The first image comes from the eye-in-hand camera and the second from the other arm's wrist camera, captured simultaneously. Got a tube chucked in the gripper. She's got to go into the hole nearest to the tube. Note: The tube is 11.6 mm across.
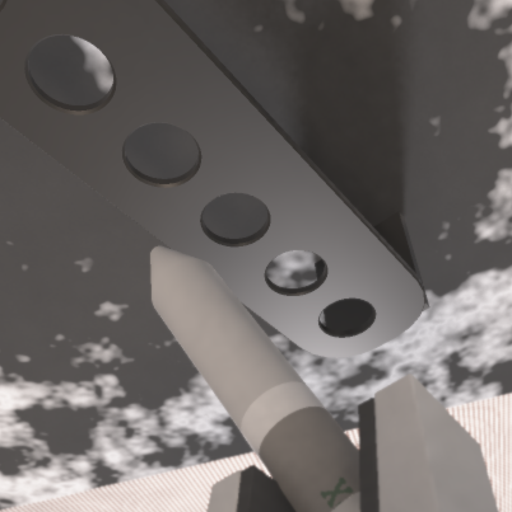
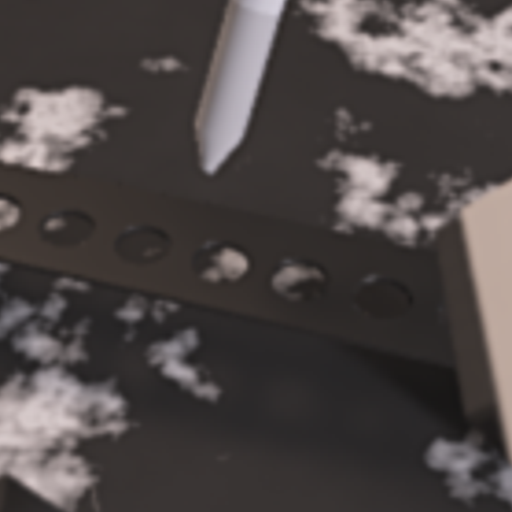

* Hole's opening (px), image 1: (162, 156)
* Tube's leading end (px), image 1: (158, 253)
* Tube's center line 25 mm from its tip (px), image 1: (226, 344)
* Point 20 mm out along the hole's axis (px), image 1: (165, 227)
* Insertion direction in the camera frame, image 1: [-0.15, -0.83, 0.54]
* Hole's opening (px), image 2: (220, 261)
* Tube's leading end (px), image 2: (207, 169)
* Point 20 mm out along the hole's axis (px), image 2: (218, 202)
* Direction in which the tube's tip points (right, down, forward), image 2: [-0.28, 0.82, 0.50]
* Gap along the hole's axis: 29 mm
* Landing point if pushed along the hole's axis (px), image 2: (211, 257)
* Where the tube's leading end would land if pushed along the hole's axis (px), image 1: (154, 144)
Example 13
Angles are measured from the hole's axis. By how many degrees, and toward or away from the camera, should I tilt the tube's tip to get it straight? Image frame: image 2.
17.0 degrees, away from the camera.
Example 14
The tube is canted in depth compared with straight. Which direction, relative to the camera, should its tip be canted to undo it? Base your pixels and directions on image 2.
Away from the camera
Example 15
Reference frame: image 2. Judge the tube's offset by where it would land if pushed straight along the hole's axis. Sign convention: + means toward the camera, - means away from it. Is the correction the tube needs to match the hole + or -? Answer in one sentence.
The correction is +.
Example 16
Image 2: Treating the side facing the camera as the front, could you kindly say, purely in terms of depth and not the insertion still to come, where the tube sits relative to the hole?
Behind it
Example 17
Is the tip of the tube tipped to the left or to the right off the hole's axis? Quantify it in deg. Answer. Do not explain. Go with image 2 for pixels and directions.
17.3° left
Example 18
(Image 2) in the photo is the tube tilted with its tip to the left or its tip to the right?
left
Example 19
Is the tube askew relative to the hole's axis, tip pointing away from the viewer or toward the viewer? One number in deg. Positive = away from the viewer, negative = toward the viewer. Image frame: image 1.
7.3
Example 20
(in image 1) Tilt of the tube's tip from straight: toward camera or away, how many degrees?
Away, 7.3°
